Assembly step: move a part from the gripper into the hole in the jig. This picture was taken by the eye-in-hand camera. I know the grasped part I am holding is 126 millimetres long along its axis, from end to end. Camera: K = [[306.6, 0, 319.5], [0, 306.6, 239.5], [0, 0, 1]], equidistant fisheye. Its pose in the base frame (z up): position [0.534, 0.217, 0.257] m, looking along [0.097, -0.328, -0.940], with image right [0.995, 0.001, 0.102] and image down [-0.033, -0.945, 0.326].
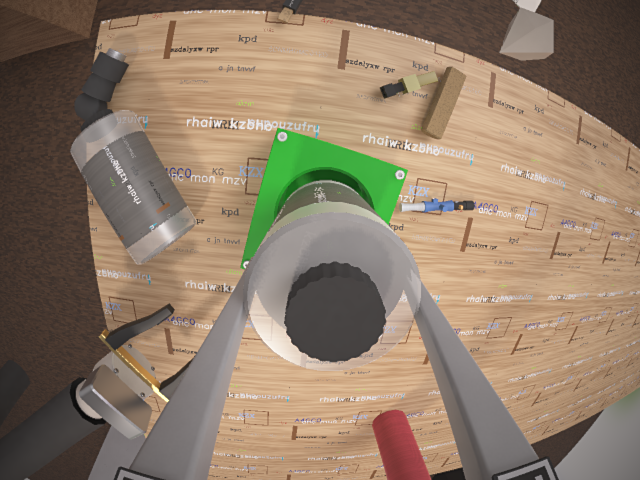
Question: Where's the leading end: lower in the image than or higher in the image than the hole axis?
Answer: lower
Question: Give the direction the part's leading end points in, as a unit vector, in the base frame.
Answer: [0.09, -0.05, -0.99]
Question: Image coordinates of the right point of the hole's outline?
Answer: [372, 217]
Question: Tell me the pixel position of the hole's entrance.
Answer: [324, 217]
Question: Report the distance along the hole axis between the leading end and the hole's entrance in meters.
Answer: Hard to tell from nearly end-on: roughly 0.0060 to 0.0290 m. A side view would settle it.
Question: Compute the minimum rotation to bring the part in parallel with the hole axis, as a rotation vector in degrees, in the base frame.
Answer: [1, -1, 0]
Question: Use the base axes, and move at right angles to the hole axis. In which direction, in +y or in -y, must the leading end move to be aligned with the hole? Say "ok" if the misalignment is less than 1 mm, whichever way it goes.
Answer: +y
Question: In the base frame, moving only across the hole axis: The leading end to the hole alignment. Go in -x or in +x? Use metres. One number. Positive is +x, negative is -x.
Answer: -0.0001
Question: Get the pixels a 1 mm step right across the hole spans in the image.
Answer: 1.4
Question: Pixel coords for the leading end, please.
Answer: [324, 226]
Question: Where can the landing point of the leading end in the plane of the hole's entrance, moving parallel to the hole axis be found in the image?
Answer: [324, 222]
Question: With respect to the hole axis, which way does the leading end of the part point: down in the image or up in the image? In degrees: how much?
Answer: 1° down
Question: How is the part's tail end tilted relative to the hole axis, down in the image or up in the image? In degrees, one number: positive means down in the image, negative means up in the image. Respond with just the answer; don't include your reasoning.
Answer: -1
